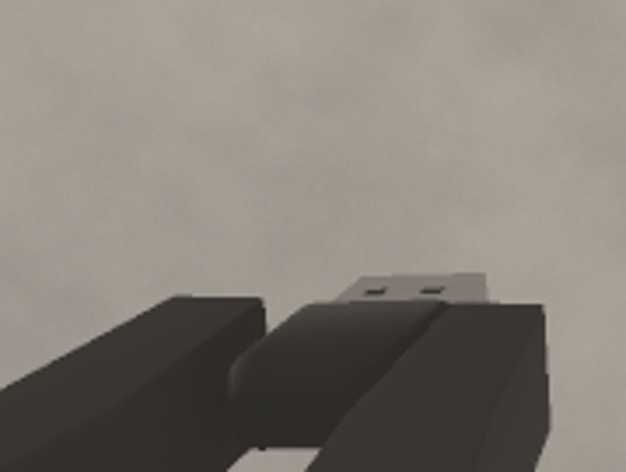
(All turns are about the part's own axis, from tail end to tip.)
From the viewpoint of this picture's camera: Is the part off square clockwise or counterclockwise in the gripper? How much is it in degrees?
3° counterclockwise
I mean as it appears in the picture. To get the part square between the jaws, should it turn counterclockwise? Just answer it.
No
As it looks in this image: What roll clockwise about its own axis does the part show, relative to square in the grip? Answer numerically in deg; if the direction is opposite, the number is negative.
-3
